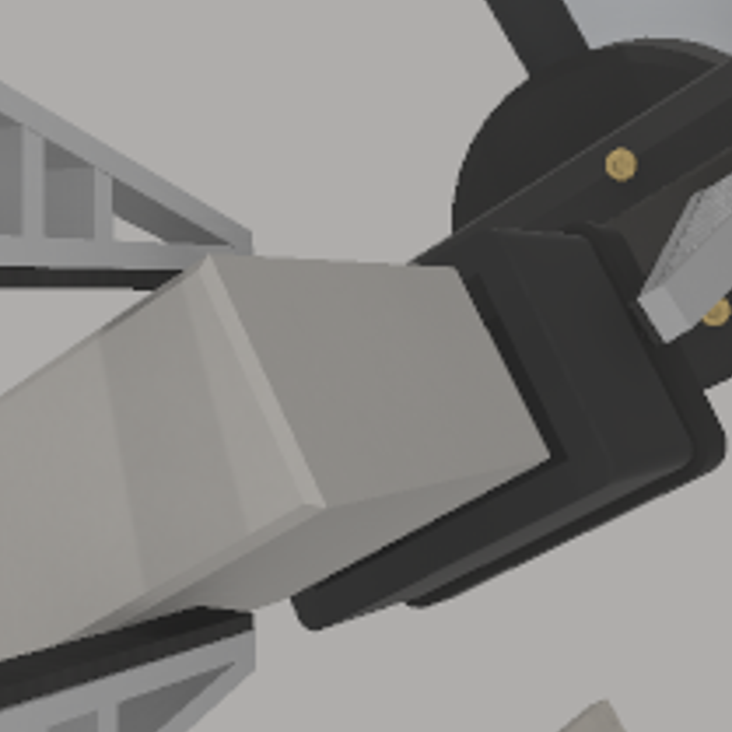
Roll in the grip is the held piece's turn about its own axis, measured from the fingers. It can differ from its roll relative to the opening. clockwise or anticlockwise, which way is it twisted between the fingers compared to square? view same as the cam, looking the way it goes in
anticlockwise
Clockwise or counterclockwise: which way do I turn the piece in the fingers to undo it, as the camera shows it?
clockwise
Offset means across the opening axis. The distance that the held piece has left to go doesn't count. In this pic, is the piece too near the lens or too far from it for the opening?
Too near
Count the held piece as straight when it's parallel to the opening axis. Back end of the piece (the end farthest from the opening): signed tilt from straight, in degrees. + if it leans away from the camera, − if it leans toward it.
-3°
